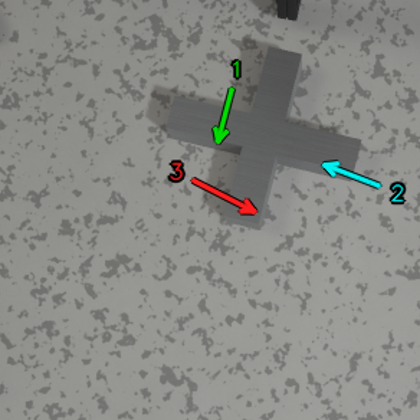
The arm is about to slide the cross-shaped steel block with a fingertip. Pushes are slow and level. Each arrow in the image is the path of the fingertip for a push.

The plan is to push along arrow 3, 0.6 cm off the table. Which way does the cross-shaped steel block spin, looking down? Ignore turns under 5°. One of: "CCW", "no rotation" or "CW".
CCW
